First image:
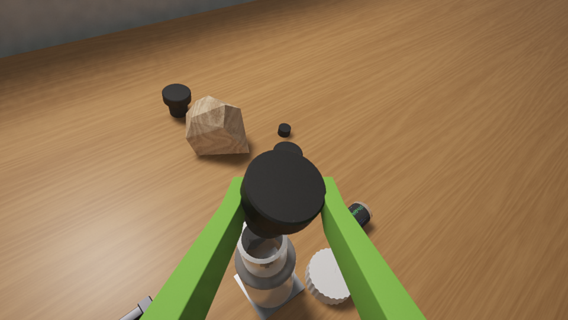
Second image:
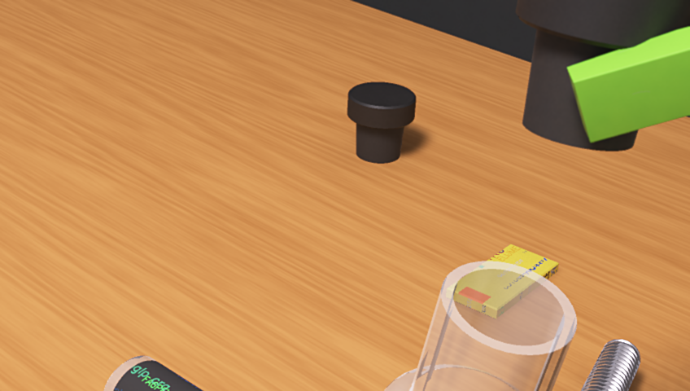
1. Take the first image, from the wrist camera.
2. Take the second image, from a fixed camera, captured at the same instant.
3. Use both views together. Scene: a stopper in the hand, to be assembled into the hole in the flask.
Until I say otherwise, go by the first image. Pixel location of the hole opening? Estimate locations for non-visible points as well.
[262, 238]
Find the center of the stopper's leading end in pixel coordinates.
[267, 215]
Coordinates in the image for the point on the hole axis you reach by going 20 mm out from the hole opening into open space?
[260, 226]
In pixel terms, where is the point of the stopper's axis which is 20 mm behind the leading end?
[277, 199]
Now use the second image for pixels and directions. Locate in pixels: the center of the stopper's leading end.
[577, 133]
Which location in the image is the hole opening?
[509, 305]
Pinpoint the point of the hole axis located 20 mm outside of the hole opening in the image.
[531, 240]
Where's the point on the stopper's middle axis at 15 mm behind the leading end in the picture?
[592, 66]
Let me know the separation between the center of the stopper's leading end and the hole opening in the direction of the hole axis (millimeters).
46.2
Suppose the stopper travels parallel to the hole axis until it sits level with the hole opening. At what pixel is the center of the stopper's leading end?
[521, 292]
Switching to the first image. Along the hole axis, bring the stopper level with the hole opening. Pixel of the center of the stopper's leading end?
[270, 244]
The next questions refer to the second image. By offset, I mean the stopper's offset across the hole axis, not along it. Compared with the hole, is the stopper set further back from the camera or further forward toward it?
Further back
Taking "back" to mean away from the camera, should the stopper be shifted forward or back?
forward
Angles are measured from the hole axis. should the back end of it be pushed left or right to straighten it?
right
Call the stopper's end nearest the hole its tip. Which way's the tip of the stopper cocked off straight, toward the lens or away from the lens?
Toward
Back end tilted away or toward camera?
away
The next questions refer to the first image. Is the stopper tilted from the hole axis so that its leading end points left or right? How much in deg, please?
16° left
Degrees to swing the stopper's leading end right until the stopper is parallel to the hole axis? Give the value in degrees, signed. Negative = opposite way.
16
